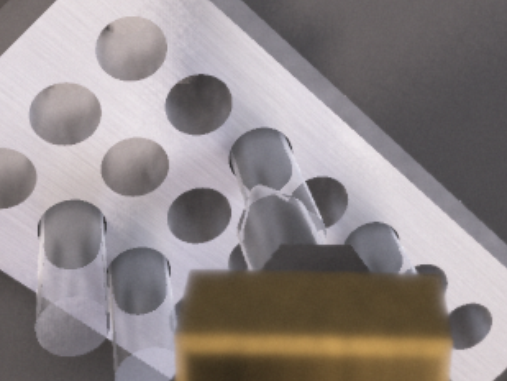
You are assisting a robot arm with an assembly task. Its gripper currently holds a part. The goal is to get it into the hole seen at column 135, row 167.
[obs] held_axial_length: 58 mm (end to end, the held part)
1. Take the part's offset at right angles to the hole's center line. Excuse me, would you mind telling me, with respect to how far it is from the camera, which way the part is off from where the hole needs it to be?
Too near the camera
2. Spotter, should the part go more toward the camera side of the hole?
No
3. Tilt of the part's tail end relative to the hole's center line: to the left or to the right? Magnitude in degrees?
2.0° right
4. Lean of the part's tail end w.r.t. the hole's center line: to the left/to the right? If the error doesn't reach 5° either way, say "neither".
neither
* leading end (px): (259, 192)
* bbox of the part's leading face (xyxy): [250, 184, 267, 200]
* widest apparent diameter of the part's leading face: 18 px
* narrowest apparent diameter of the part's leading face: 15 px
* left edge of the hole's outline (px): (101, 176)
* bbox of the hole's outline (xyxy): [100, 137, 168, 196]
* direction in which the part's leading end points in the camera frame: [-0.30, -0.35, 0.89]
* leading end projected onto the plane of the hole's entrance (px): (234, 123)
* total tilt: 2.0°
